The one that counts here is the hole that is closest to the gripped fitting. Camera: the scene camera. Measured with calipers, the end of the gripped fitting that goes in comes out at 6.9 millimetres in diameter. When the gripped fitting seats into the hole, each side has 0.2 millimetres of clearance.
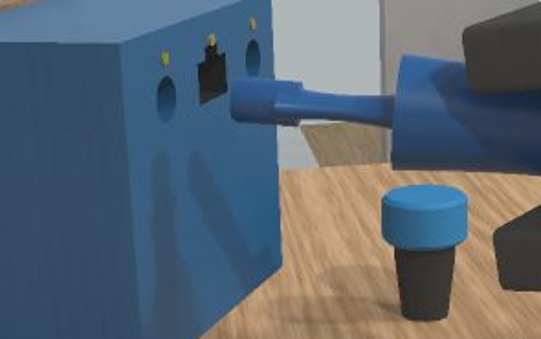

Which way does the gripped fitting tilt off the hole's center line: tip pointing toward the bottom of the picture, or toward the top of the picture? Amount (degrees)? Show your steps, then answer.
Tip at [234, 99]
30 mm back along its center line: [432, 115]
If it were straight, that would be at [426, 104]
The difference has a component of 10.7 px toward the bottom of the picture
At about 6.9 px/mm, that's 10.7 / 6.9 = 1.6 mm
Its tail end leans asin(1.6 / 30) = 3° that way, so its tip points toward the top of the picture
Answer: Up, 3 deg
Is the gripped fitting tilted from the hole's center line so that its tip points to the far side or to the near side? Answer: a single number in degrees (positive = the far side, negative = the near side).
-11
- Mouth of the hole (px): [166, 99]
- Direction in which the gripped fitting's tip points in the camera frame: [-0.98, -0.10, 0.19]
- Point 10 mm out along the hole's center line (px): [225, 101]
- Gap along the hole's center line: 12.4 mm
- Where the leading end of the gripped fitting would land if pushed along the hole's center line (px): [160, 97]
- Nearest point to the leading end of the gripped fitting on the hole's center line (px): [239, 101]
